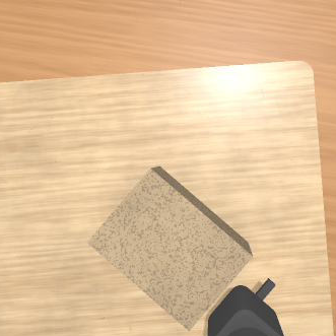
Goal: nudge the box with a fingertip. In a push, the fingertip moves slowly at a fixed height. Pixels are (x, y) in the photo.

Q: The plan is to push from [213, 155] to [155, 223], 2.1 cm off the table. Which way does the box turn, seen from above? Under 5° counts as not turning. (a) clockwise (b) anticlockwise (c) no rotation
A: b
